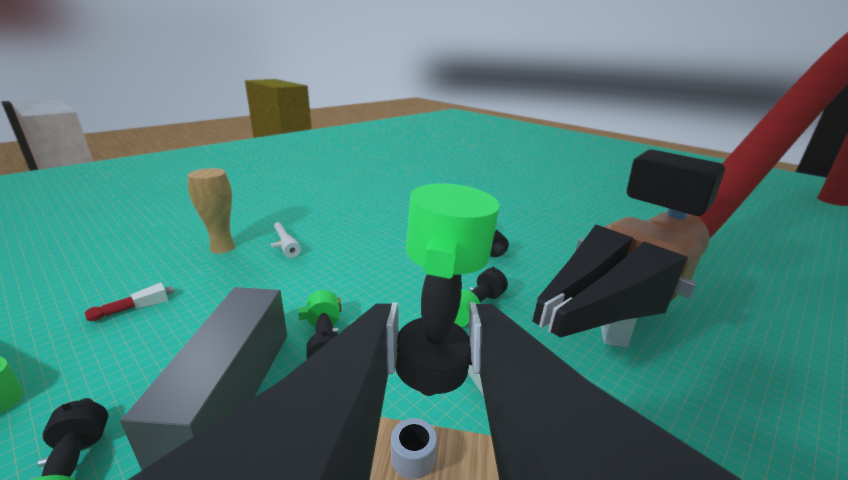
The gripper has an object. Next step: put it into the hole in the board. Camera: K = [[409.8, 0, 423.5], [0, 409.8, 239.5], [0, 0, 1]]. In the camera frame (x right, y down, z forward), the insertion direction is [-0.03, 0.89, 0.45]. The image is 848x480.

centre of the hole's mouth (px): (414, 437)
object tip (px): (428, 388)
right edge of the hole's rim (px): (429, 437)
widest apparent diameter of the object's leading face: 20 px
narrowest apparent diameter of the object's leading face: 15 px
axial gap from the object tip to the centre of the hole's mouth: 24.8 mm
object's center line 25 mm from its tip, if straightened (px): (431, 334)
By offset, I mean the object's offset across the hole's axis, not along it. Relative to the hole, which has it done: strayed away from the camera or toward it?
away
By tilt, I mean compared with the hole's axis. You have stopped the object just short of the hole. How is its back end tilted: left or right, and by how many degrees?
Right, 4°
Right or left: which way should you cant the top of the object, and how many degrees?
Left, 4 degrees
